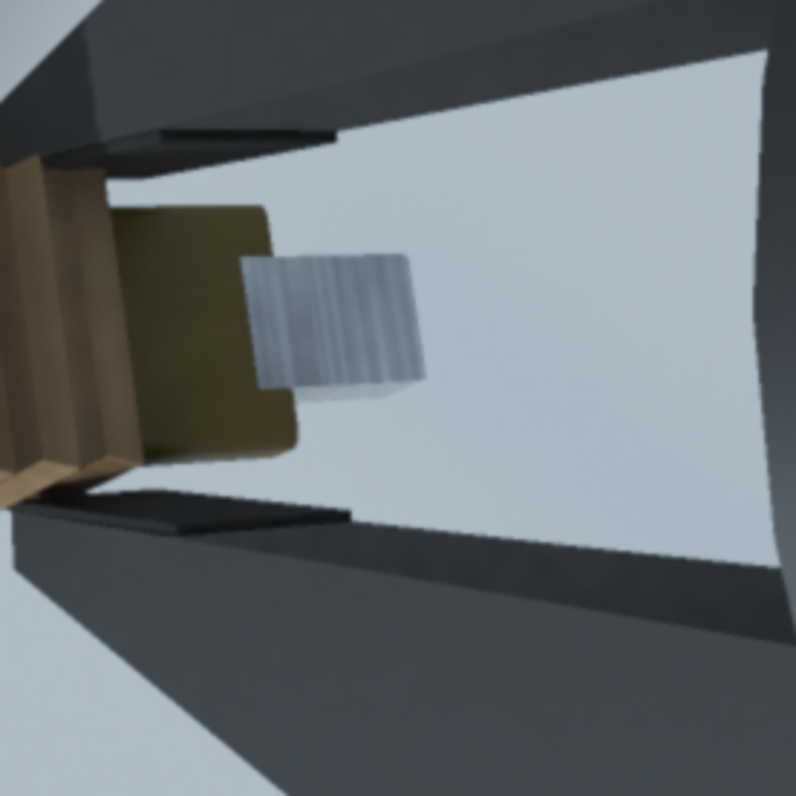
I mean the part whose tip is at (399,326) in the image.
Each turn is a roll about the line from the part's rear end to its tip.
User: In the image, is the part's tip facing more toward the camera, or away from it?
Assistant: Away
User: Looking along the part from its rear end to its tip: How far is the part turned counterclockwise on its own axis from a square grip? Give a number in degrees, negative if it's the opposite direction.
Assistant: 13
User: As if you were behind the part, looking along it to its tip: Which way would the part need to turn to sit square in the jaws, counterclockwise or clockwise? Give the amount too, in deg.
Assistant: Clockwise, 13 degrees
